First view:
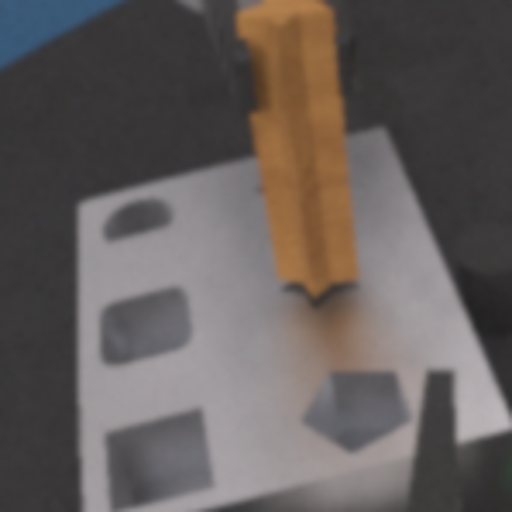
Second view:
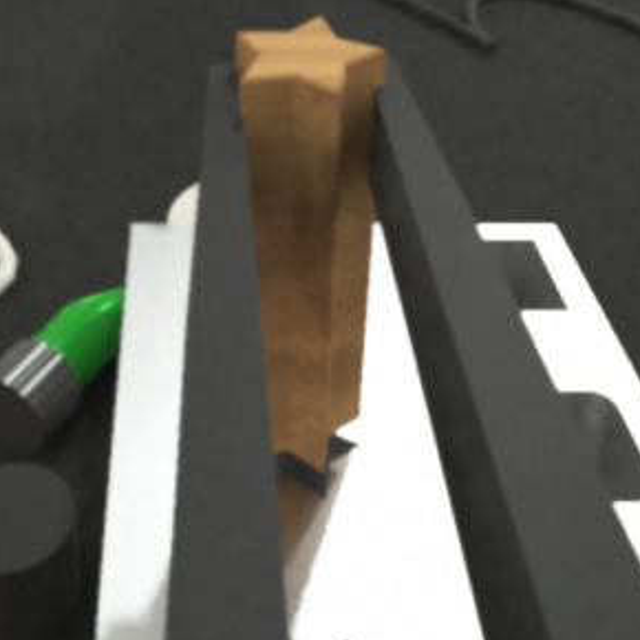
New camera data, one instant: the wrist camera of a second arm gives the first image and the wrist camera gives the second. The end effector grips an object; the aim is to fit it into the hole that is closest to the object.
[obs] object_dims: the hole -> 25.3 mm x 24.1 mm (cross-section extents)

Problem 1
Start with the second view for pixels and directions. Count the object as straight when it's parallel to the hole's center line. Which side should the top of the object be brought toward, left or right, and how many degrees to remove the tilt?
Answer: Right, 2.6°

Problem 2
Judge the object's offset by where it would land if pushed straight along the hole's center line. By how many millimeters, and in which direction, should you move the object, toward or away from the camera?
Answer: 1.5 mm toward the camera

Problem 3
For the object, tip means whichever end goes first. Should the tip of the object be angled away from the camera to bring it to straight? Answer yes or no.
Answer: no
